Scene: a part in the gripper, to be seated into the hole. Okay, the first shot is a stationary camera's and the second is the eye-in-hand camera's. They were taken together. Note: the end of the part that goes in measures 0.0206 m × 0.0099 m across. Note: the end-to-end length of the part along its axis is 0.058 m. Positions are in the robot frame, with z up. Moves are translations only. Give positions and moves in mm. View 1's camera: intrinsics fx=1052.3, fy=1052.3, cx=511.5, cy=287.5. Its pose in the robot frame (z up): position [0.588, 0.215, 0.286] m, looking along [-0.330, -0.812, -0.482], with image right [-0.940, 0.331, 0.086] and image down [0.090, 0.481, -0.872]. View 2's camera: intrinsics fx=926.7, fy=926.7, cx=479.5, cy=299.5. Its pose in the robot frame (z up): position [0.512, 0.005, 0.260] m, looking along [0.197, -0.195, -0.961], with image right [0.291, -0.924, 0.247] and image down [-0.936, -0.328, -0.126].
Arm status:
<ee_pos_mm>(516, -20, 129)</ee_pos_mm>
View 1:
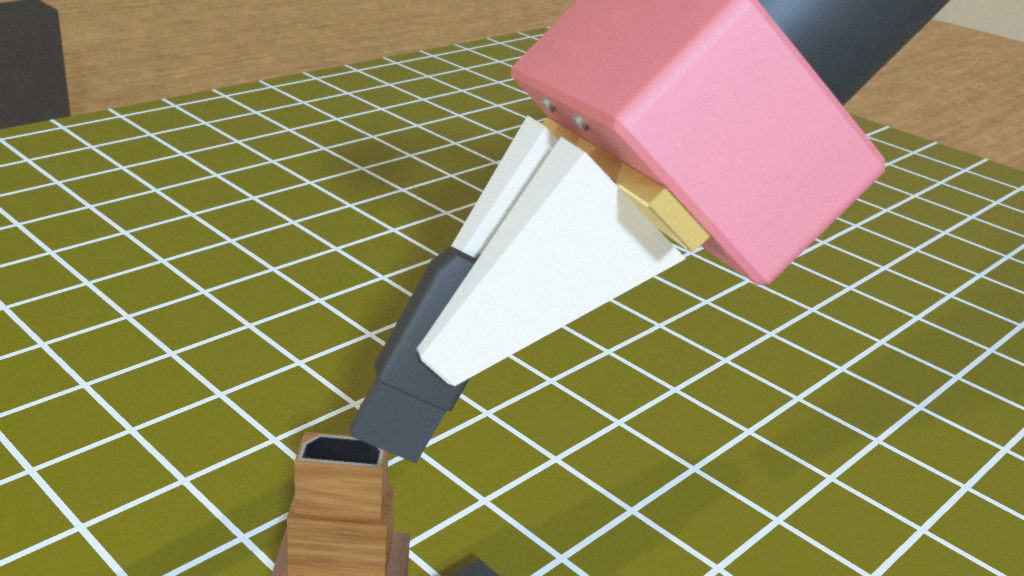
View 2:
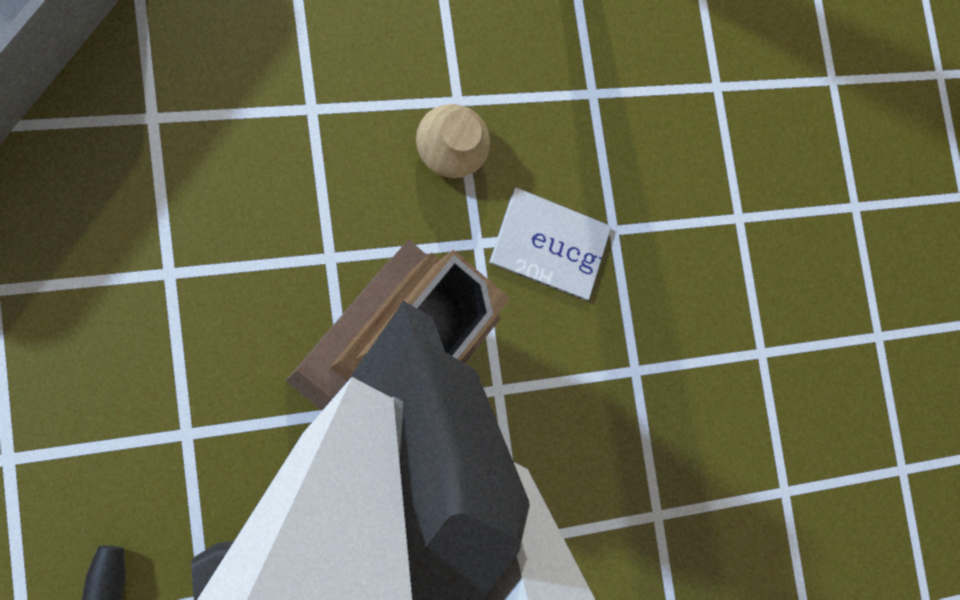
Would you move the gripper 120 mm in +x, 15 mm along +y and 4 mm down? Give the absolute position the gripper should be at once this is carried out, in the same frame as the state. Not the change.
(636, -5, 125)

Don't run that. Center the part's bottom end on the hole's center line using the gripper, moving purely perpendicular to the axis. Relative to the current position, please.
(10, -7, 0)
